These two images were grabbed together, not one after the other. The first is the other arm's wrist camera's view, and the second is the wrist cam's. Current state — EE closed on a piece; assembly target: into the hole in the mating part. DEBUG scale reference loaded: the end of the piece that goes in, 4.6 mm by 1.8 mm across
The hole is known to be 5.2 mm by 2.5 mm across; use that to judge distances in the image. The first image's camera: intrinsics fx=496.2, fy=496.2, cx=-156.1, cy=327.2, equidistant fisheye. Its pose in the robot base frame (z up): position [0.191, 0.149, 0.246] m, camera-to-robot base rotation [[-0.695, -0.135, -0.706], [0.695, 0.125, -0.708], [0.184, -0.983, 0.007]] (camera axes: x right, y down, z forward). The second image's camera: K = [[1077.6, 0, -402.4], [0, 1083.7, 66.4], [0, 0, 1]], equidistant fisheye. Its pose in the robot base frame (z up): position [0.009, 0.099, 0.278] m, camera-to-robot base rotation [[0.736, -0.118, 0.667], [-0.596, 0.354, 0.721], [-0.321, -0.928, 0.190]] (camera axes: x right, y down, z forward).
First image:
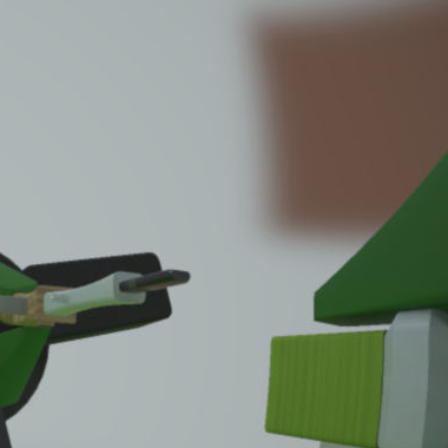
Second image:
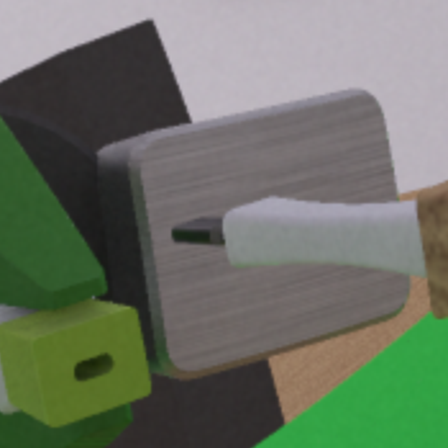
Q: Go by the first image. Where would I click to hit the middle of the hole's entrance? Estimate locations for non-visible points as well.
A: (300, 386)

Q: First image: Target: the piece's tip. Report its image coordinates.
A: (181, 275)

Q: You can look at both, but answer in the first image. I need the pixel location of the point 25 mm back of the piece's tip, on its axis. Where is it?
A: (102, 294)

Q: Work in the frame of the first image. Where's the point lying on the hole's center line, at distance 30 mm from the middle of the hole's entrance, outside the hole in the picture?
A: (164, 378)

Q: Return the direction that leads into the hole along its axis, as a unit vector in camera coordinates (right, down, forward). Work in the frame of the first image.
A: [0.02, -0.05, -1.00]

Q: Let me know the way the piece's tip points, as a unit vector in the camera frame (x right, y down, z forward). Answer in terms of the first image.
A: [0.01, -0.05, -1.00]

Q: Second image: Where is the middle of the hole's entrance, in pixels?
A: (93, 367)

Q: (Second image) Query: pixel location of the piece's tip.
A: (186, 230)

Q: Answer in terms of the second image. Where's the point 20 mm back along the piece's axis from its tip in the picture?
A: (284, 232)

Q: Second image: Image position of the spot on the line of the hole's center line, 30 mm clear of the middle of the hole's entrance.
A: (212, 410)

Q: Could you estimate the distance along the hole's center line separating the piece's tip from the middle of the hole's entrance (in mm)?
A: 18.2

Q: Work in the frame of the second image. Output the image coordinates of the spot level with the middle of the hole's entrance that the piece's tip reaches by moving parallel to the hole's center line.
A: (117, 228)

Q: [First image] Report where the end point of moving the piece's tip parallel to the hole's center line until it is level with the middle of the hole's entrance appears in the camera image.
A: (270, 254)

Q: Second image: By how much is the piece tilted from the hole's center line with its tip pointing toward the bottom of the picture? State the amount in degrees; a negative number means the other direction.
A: -0.3

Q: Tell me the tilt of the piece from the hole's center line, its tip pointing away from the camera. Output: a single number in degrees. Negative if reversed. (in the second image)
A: 1.0

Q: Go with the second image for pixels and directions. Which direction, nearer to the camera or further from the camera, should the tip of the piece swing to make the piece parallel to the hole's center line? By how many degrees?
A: 1.0° nearer

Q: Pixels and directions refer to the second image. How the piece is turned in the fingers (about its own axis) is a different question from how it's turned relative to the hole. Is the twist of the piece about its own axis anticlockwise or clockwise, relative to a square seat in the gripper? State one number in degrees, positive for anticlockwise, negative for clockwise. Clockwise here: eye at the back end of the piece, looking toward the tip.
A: 18.5

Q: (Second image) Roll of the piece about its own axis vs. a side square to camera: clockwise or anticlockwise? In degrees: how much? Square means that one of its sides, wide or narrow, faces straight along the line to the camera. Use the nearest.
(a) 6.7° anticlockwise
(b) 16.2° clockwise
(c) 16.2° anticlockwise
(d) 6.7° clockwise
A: c

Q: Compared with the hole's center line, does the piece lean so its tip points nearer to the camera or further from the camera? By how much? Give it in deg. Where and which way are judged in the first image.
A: 1.0° nearer

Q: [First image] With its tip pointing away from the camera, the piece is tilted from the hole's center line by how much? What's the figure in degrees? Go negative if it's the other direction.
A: -1.0
